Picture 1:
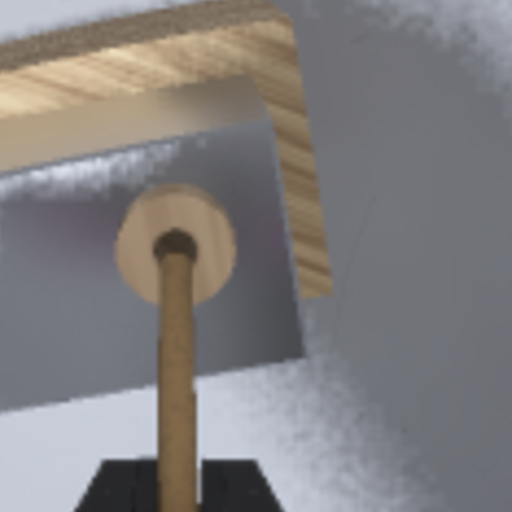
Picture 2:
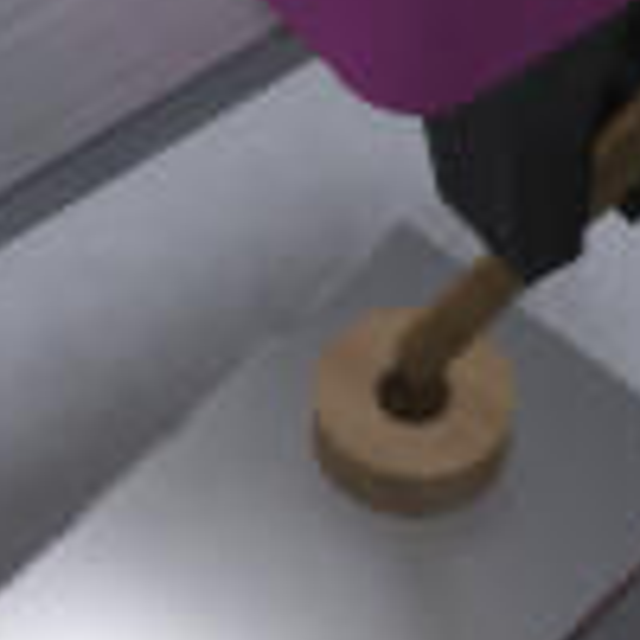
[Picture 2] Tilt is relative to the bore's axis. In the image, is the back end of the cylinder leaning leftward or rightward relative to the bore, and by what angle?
Rightward, 15°

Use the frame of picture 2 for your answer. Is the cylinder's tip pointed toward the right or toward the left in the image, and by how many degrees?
Toward the left, 15°

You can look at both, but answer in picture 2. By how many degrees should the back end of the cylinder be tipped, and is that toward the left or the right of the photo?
15°, toward the left.

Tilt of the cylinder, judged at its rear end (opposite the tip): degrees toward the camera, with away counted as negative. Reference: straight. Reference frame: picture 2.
15°

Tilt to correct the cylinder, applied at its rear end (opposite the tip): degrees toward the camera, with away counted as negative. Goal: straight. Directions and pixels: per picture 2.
-15°

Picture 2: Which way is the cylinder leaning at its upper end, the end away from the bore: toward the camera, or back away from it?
Toward the camera
